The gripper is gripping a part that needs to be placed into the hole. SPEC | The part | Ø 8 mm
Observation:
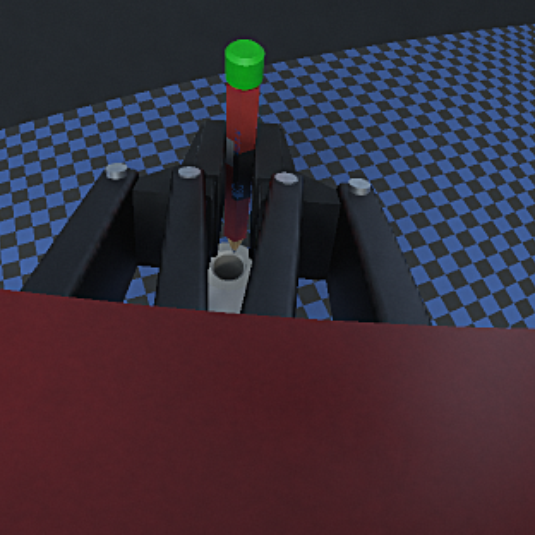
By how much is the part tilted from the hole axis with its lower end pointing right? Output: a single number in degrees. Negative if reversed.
0
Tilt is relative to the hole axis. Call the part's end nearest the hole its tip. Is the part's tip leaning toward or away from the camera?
It's leaning away from the camera.
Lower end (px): (234, 251)
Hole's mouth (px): (228, 265)
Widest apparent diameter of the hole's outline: 31 px
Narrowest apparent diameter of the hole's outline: 26 px
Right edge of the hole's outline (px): (243, 266)
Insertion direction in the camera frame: [0.11, 0.59, 0.80]
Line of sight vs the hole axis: 32°
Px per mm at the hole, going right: 2.8
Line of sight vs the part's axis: 27°
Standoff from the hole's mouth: 9 mm
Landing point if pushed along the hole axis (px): (233, 266)
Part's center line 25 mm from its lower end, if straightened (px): (236, 205)
